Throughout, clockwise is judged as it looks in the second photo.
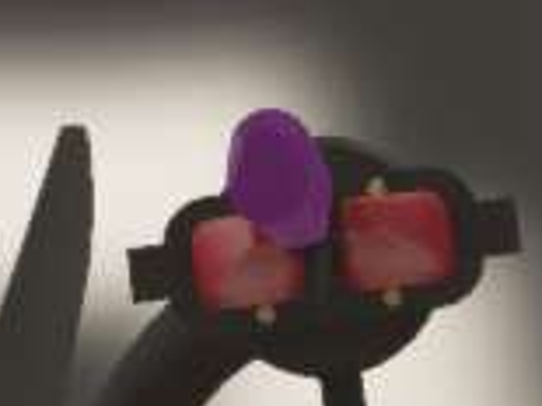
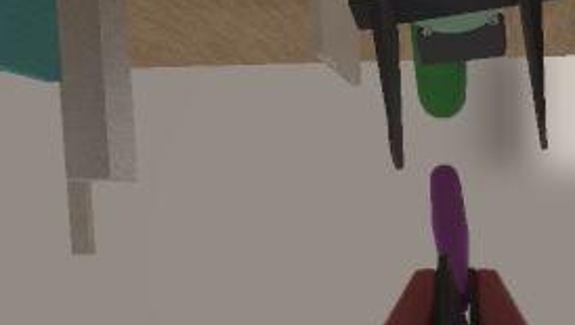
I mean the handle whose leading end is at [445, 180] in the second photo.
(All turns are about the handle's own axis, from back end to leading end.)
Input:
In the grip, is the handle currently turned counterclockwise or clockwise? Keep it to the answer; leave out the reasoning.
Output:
Counterclockwise

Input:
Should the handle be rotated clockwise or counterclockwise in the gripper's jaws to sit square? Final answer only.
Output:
Clockwise
